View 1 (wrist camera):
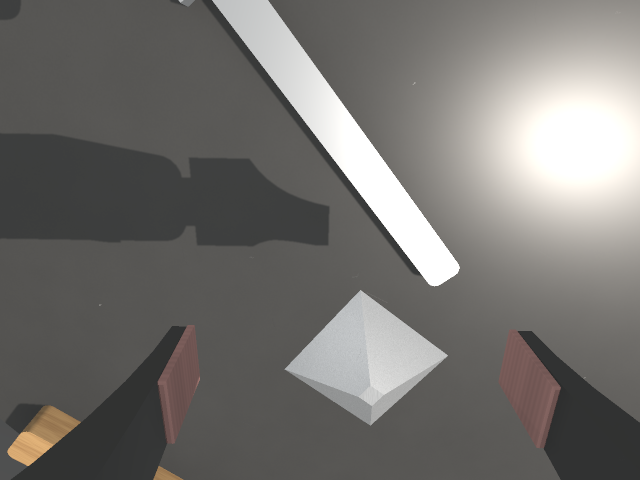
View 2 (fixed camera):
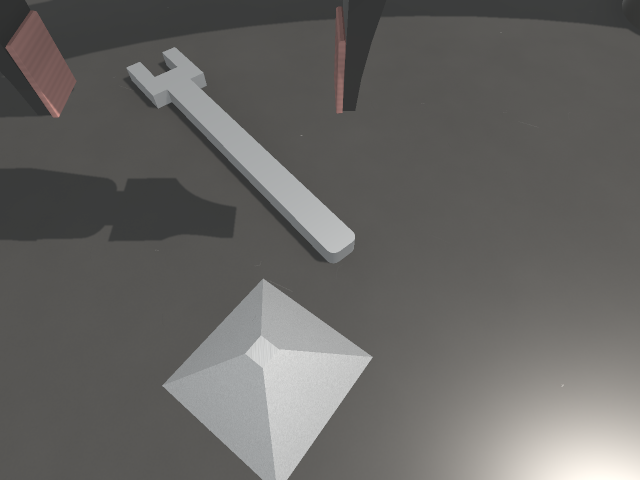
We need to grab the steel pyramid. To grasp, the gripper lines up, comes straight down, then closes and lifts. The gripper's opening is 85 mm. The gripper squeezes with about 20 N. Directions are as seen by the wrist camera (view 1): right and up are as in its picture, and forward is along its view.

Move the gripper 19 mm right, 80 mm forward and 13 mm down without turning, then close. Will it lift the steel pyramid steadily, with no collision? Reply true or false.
false
